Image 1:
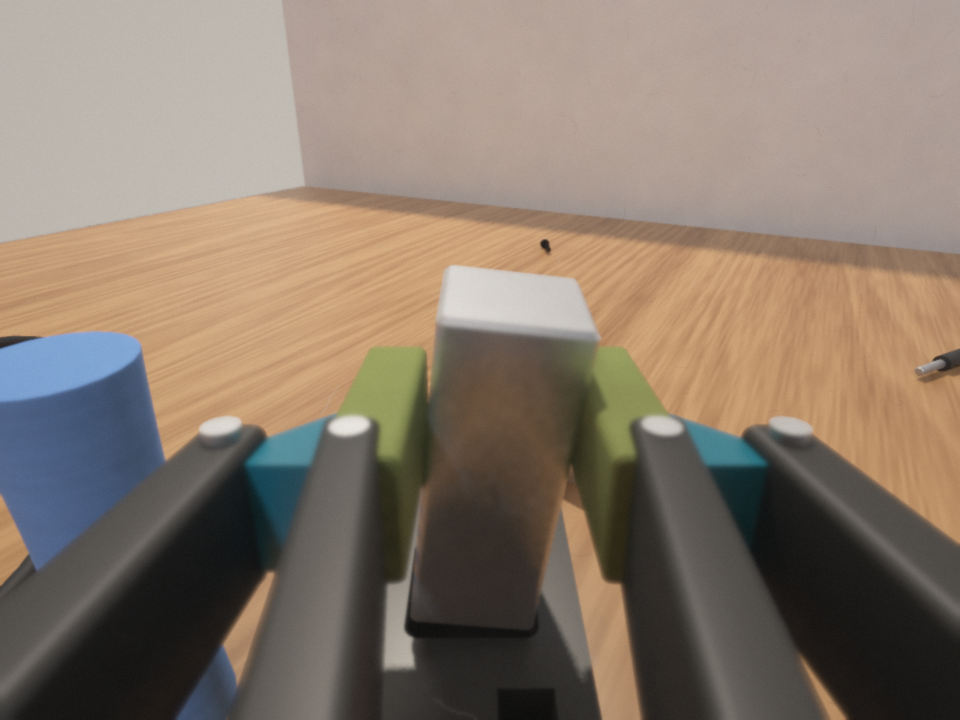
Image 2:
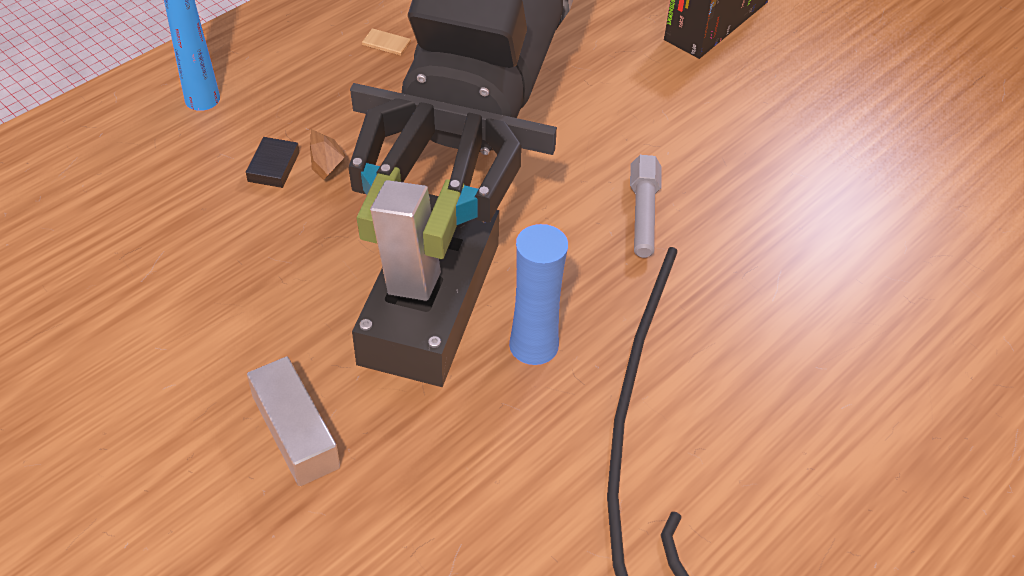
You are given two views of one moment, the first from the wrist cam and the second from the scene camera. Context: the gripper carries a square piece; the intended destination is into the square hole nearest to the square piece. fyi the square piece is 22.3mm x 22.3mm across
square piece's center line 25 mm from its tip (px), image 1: (487, 479)
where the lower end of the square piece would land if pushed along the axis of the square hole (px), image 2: (414, 287)
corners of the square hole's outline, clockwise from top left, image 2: (399, 266), (444, 277), (429, 312), (383, 301)
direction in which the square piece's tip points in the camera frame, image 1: [-0.11, 0.88, 0.47]

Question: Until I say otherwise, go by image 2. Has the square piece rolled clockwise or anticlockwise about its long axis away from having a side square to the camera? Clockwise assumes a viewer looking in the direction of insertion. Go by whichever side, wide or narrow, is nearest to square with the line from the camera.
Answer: clockwise
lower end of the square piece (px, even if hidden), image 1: (472, 578)
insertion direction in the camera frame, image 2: [-0.03, 0.63, 0.78]
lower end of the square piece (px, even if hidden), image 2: (414, 283)
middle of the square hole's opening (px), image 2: (414, 289)
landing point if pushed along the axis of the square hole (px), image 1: (472, 590)

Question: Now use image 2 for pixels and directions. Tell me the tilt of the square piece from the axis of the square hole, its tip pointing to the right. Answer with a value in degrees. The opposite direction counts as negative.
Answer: 5

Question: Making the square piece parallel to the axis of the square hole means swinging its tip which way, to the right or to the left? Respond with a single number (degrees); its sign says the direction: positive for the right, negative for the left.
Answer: -5

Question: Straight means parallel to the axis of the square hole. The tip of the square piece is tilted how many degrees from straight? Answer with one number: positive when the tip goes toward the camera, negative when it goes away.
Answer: +5°

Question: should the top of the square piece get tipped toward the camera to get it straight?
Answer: yes
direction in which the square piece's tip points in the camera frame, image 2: [0.07, 0.69, 0.72]

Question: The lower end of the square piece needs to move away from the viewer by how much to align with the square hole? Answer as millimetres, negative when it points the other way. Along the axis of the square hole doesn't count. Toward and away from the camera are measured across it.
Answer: -1

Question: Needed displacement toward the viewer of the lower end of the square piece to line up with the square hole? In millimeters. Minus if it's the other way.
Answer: 1
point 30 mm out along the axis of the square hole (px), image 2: (412, 251)
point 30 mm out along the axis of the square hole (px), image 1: (470, 460)
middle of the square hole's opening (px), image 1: (472, 584)
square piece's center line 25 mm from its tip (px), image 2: (408, 248)

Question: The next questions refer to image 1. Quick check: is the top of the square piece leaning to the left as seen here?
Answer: No.

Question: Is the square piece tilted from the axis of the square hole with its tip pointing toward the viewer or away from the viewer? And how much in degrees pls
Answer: 3° away

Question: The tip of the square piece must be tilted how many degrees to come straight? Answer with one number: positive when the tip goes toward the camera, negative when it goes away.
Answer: +3°

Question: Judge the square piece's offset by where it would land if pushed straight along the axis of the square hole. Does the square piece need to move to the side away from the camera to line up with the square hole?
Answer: Yes

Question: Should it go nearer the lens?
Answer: No
